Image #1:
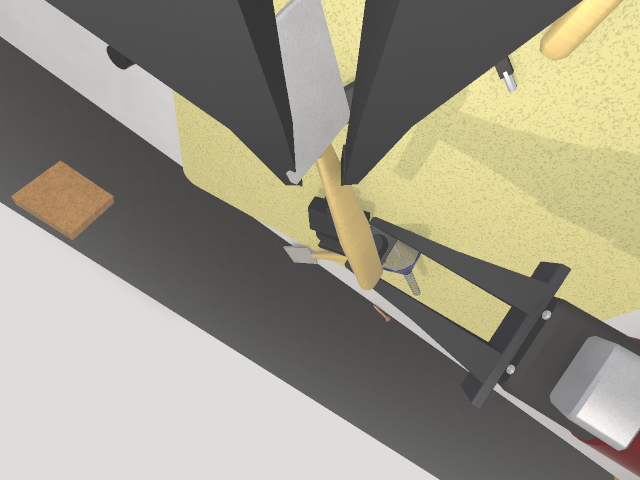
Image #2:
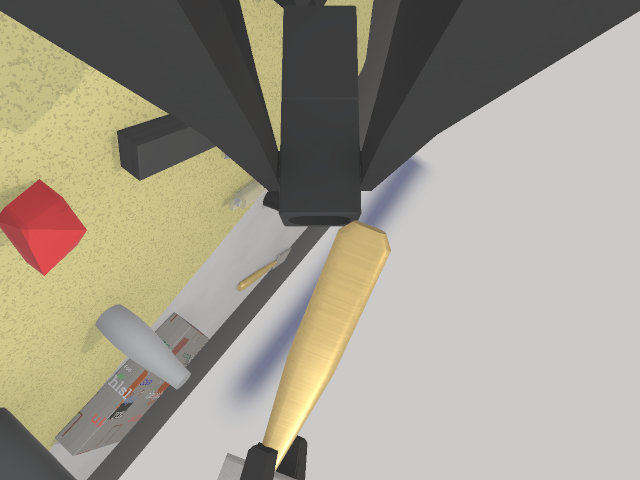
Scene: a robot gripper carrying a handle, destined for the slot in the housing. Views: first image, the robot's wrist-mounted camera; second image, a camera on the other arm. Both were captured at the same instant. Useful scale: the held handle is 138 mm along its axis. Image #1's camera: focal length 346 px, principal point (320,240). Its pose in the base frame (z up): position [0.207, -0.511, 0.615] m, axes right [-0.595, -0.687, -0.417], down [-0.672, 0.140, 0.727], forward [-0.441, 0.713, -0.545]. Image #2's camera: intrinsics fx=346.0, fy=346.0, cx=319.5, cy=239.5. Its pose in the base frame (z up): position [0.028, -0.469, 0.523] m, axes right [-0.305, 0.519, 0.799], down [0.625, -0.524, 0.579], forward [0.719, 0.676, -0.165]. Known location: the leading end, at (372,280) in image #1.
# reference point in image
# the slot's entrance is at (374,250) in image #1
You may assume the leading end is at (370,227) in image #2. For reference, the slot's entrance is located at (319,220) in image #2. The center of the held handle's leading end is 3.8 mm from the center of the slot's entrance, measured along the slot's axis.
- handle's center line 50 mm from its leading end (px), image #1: (353,231)
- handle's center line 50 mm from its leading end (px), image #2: (310,365)
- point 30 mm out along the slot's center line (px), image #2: (319,320)
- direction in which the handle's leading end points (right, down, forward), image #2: [0.35, -0.89, -0.29]
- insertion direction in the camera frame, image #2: [0.00, -0.98, 0.19]
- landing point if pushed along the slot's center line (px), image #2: (369,214)
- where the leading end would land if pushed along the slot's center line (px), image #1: (372,279)
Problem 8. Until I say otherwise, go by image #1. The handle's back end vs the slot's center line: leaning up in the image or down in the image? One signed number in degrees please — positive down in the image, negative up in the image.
-32
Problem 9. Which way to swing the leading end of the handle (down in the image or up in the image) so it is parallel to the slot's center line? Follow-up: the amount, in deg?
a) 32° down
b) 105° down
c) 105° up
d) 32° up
d
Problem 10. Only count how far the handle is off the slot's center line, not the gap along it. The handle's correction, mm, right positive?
1.0 mm
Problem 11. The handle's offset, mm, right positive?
-1.0 mm
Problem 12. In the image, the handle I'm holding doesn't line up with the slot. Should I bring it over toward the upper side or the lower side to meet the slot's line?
upper
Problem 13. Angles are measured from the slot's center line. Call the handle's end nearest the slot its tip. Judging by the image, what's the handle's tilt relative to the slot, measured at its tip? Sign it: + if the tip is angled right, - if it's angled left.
12°
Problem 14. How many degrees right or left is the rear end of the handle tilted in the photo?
12° left.
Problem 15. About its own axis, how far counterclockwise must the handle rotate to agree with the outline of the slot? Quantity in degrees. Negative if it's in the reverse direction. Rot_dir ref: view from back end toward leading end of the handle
-1
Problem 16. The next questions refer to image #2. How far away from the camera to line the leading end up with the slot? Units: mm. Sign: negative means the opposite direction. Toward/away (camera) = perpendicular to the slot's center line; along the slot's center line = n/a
6.4
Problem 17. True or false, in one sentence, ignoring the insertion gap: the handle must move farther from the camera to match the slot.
True, it must move farther from the camera.
